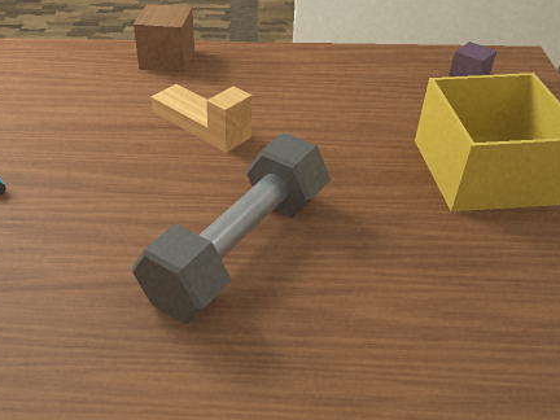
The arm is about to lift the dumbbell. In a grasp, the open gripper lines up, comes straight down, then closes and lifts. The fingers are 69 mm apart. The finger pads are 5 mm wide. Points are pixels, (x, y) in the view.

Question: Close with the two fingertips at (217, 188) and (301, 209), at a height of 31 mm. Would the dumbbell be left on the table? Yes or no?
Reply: Yes
